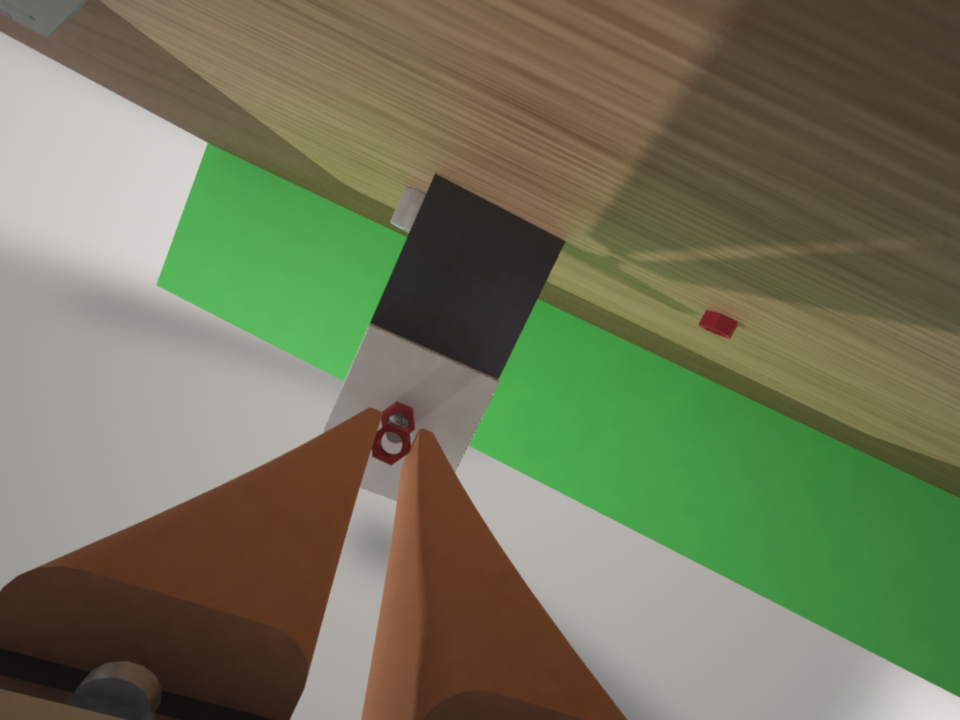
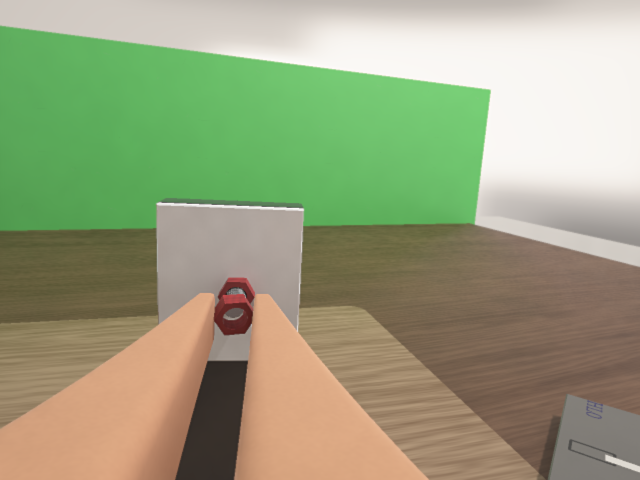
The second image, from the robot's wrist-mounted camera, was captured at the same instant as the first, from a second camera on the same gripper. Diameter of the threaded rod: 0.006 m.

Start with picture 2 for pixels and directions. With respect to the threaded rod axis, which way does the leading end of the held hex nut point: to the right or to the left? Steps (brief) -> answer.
Leading end at [232, 309]
10 mm back along its center line: [238, 328]
If it were straight, that would be at [229, 323]
The difference has a component of 9.5 px to the right
At about 3.97 px/mm, that's 9.5 / 3.97 = 2.4 mm
Its tail end leans asin(2.4 / 10) = 14° that way, so its leading end points to the left
=> Left
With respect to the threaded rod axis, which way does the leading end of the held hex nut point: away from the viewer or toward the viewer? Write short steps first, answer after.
Leading end at [232, 309]
10 mm back along its center line: [238, 328]
If it were straight, that would be at [229, 323]
The difference has a component of 4.2 px away from the viewer
At about 3.72 px/mm, that's 4.2 / 3.72 = 1.1 mm
Its tail end leans asin(1.1 / 10) = 6° that way, so its leading end points toward the viewer
=> Toward
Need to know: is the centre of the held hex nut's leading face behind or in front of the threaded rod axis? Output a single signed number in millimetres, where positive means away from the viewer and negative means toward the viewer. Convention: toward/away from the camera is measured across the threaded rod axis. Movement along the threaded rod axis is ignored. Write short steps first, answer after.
Picture 2: leading end at [232, 309], threaded rod at [233, 308]
Picture 1: leading end at [393, 441], threaded rod at [395, 434]
Let g be the gap along the axis, d the offset away from picture 2's camera, and s the offset to the right in picture 2
s ≈ -0.2 mm
In picture 2 it looks 0.4 mm out along the axis: 0.36 g + 0.93 d = 0.4
In picture 1 it looks 2.1 mm out along the axis: 0.36 g - 0.85 d - 0.38 s = 2.1
Solving: g = 3.5 mm, d = -0.9 mm
=> -0.9
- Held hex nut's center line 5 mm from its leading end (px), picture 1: [389, 444]
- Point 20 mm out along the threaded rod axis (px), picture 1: [389, 464]
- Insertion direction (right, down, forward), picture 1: [-0.11, -0.20, 0.97]
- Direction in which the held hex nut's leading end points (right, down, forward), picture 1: [0.02, 0.03, 1.00]
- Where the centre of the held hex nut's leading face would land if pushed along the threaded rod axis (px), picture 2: [233, 305]
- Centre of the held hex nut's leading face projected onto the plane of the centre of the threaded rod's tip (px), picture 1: [394, 437]
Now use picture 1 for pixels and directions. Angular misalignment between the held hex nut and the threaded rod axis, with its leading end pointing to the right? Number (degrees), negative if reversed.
+10
